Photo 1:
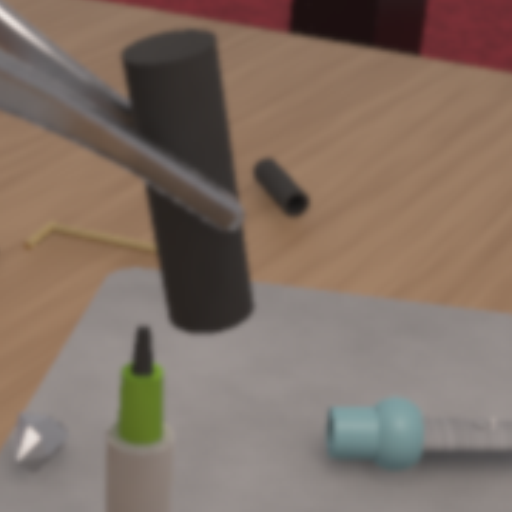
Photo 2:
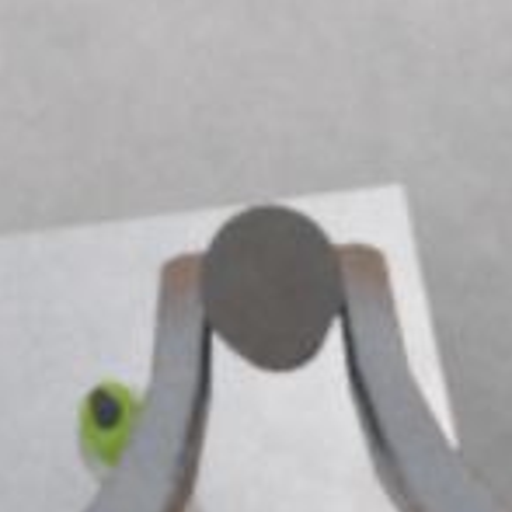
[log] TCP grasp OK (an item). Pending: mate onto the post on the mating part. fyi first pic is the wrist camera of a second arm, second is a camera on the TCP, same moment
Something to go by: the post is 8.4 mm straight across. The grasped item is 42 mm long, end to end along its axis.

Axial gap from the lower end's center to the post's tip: 1.51 cm
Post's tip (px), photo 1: (143, 328)
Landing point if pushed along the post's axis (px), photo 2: (279, 344)
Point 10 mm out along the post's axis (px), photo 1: (145, 276)
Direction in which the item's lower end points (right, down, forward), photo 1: [0.20, 0.84, 0.51]
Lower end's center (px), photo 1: (211, 312)
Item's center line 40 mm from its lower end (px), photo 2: (271, 282)
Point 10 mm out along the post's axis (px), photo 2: (87, 379)
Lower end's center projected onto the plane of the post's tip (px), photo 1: (206, 398)

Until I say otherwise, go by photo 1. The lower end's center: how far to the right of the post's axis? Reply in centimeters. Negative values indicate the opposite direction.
1.07
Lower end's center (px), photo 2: (278, 312)

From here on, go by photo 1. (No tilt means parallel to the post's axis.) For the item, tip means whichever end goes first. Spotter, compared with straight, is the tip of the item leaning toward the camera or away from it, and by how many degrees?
Away from the camera, 2°

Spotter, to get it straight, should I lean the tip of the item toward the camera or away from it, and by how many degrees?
Toward the camera, 2°

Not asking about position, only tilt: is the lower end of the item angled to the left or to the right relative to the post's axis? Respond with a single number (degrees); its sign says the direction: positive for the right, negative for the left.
11

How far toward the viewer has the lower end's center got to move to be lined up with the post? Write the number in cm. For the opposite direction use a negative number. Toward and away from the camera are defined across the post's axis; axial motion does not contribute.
-2.18
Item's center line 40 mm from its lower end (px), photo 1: (170, 57)
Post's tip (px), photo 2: (98, 398)
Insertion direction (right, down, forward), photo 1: [0.01, 0.86, 0.51]
